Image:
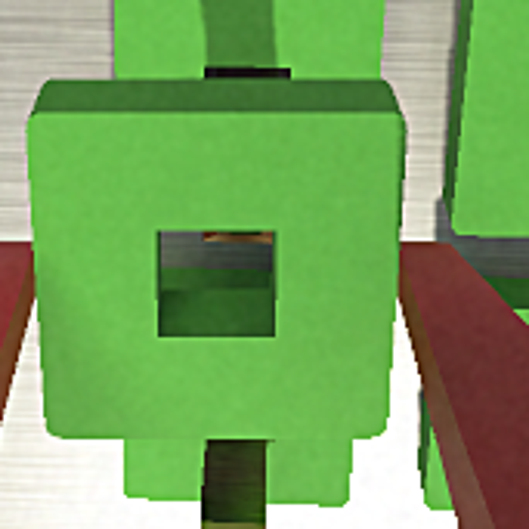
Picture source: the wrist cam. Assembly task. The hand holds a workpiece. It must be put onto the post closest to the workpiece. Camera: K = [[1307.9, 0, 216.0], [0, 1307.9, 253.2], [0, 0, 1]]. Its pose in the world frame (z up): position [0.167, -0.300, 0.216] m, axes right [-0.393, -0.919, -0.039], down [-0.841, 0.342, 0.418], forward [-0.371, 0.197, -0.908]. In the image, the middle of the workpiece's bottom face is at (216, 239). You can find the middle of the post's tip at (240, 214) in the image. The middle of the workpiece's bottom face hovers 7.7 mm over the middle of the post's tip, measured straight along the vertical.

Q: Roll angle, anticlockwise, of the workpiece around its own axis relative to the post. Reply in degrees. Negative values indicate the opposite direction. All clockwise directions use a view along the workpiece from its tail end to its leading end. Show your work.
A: Across its leading end, its midline runs from (48, 239) to (384, 239)
Matched to the post, that would run from (48, 237) to (384, 242)
So it's rolled about 1° anticlockwise
Answer: 1
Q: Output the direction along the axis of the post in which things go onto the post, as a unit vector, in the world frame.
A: [0.00, 0.00, -1.00]
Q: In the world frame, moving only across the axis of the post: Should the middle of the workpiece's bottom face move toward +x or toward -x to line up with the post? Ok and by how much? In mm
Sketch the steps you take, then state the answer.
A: Move to the right ≈ 2.7 mm, along [-0.45, -0.89, 0.00]
Move away from the viewer ≈ -0.2 mm, along [-0.89, 0.45, 0.00]
x: 2.7 × -0.45 + -0.2 × -0.89 = -1.0 mm
Answer: -x, 1.0 mm
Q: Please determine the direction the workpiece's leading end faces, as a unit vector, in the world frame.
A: [0.02, 0.04, -1.00]
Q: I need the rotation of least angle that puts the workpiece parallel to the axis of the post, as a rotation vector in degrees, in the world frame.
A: [-2, 1, 0]
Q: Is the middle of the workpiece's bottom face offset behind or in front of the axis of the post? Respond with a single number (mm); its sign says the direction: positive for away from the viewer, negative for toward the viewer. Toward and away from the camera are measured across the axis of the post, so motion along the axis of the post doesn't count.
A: 0.2
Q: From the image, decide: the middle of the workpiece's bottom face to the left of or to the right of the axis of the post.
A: Left
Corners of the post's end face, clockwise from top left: (218, 193), (263, 194), (261, 235), (217, 233)
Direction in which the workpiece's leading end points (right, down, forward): [0.00, -0.42, 0.91]
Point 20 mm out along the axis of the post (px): (236, 285)
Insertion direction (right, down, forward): [0.04, -0.42, 0.91]
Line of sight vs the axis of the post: 23 degrees
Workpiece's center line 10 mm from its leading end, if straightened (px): (213, 276)
